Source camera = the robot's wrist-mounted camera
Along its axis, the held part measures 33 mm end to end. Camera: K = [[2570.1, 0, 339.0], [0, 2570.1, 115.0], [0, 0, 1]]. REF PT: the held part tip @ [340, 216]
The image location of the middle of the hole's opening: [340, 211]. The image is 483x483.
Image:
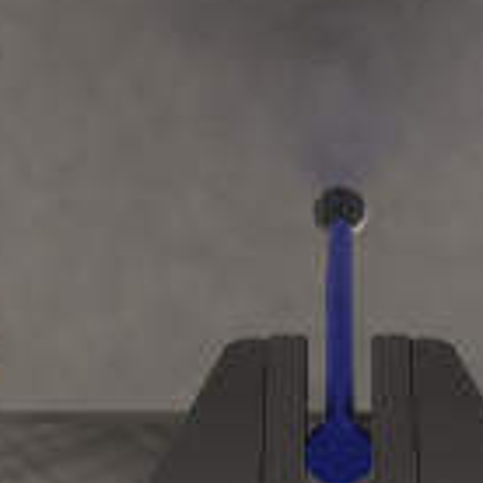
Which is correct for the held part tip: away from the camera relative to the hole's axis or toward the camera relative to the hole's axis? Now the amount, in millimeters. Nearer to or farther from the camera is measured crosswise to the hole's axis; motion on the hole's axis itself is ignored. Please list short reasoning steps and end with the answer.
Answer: Tip at [340, 216], hole at [340, 211]
Gap along the axis ≈ 2.2 mm
Pushed straight in, it lands at [340, 203]
Its miss has a component of 7.8 px toward the camera
Scale that way ≈ 12.17 px/mm
Offset = 7.8 / 12.17 = 0.6 mm
Answer: 0.6 mm toward

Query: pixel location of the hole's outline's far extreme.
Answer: [340, 232]

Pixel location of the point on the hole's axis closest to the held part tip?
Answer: [340, 224]

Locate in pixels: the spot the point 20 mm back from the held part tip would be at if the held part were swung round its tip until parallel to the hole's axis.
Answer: [340, 350]

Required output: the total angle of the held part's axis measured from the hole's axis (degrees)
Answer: 0

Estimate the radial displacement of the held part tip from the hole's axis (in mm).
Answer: 0.6
